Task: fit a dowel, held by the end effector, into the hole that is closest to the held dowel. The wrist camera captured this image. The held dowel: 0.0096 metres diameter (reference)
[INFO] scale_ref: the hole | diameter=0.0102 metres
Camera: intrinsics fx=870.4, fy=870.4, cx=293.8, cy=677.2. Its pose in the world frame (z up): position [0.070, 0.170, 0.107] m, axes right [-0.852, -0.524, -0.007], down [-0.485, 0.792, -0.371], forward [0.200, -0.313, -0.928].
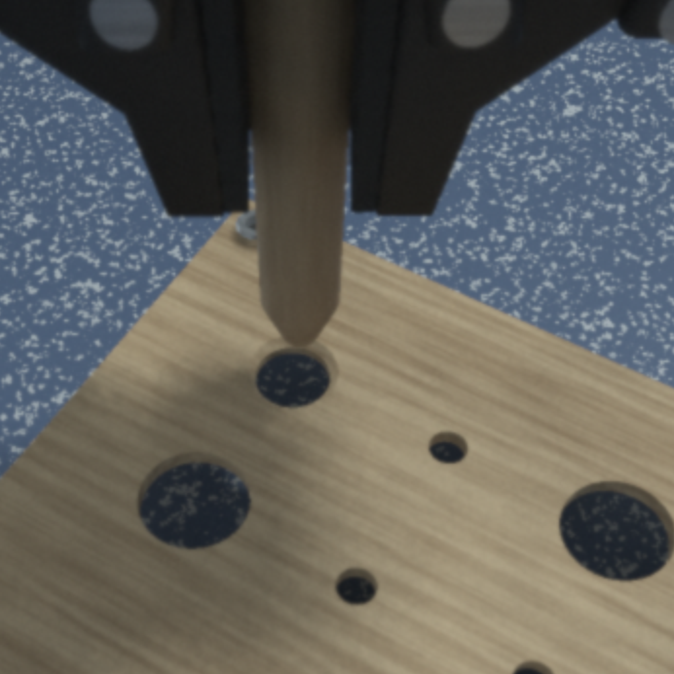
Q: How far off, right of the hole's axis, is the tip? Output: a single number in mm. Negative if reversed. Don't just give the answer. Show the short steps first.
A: Tip at (300,332), hole at (292,371)
Gap along the axis ≈ 6.9 mm
Pushed straight in, it lands at (300,370)
Its miss has a component of 7.5 px right
Scale that way ≈ 7.47 px/mm
Offset = 7.5 / 7.47 = 1.0 mm
Final answer: 1.0
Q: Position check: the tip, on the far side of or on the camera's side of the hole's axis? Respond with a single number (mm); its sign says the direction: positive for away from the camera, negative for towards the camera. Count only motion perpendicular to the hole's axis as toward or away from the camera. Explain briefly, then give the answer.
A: Tip at (300,332), hole at (292,371)
Gap along the axis ≈ 6.9 mm
Pushed straight in, it lands at (300,370)
Its miss has a component of 0.8 px away from the camera
Scale that way ≈ 5.96 px/mm
Offset = 0.8 / 5.96 = 0.1 mm
Final answer: 0.1
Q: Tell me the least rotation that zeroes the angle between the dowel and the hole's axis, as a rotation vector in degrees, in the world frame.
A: [0, 0, 0]
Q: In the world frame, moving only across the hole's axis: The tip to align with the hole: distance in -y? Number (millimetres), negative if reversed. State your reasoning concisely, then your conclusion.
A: Move right ≈ -1.0 mm, along [-0.85, -0.53, 0.00]
Move away from the camera ≈ -0.1 mm, along [0.53, -0.85, 0.00]
y: -1.0 × -0.53 + -0.1 × -0.85 = 0.6 mm
Final answer: -0.6
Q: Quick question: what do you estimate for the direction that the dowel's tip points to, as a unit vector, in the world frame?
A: [0.00, 0.00, -1.00]
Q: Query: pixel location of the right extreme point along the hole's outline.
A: (330,371)
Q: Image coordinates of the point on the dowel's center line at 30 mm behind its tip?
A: (299,97)
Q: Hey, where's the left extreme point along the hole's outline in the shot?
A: (254,371)
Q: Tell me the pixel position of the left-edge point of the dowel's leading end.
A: (281,332)
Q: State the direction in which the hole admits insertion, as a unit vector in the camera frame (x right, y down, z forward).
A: [0.01, 0.37, 0.93]
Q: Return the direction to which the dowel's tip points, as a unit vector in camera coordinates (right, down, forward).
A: [0.01, 0.37, 0.93]
